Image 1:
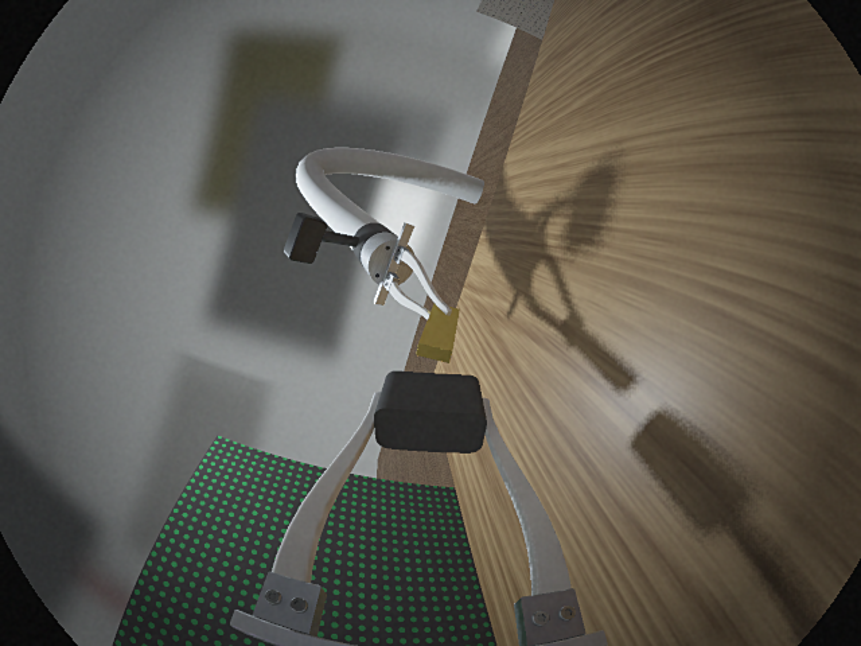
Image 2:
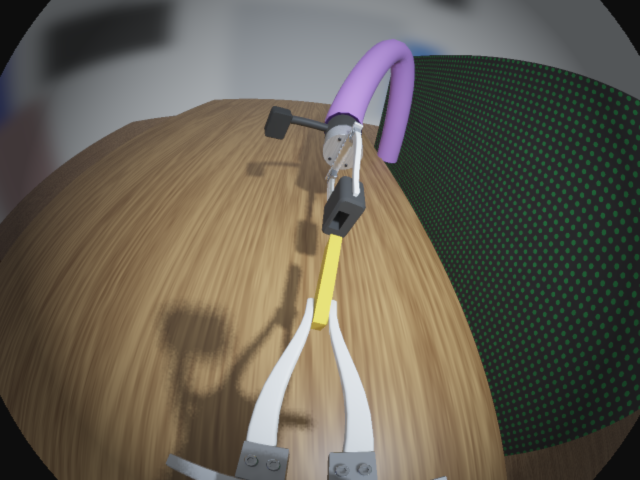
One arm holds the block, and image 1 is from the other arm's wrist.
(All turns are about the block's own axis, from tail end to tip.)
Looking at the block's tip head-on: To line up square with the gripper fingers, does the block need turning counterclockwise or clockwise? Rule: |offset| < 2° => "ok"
Clockwise
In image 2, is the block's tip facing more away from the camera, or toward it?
Away
